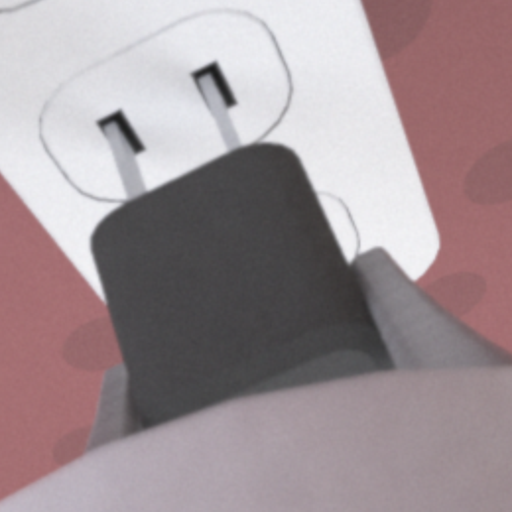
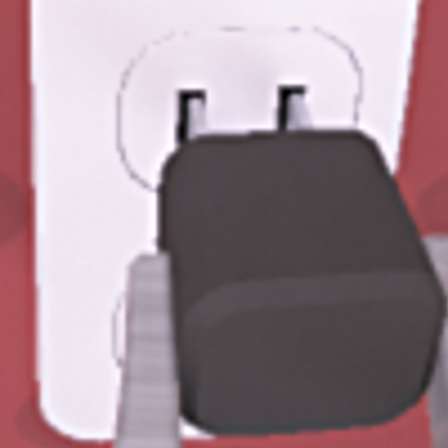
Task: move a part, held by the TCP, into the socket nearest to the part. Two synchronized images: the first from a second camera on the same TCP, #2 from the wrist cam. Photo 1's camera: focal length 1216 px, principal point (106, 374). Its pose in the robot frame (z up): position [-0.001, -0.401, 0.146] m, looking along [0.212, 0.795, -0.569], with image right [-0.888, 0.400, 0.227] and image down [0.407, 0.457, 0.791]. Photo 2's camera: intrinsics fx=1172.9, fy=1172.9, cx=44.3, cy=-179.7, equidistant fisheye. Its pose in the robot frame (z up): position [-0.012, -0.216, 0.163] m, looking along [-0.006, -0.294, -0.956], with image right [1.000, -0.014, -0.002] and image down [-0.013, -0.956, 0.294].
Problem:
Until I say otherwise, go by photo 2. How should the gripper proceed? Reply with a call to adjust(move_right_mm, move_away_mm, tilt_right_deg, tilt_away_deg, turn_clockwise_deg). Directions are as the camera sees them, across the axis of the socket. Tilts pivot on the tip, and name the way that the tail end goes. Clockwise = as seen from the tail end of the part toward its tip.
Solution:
adjust(-0.5, -0.1, 0, 0, 0)
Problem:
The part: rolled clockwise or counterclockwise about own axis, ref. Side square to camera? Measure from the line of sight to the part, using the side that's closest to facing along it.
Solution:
clockwise
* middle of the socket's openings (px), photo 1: (167, 112)
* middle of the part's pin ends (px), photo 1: (164, 115)
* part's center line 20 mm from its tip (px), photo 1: (209, 233)
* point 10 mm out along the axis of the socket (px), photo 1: (189, 169)
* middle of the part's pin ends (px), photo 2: (244, 116)
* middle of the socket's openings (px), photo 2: (240, 116)
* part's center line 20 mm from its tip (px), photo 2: (270, 209)
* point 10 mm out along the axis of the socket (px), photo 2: (252, 159)
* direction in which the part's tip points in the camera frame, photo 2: [0.00, -0.29, 0.96]
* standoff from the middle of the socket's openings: 0 mm
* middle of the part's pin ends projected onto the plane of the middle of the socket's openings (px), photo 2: (244, 115)
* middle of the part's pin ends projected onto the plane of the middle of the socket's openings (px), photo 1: (164, 114)
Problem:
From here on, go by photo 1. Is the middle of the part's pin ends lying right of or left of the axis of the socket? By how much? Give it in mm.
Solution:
0 mm
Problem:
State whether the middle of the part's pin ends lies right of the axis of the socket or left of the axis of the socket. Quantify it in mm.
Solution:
0 mm
